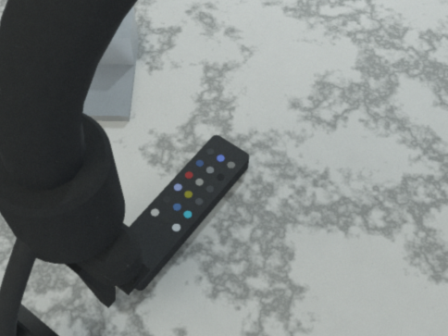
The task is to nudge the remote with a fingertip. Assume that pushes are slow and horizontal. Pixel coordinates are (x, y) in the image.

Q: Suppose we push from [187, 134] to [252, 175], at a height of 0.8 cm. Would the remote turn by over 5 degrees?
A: Yes
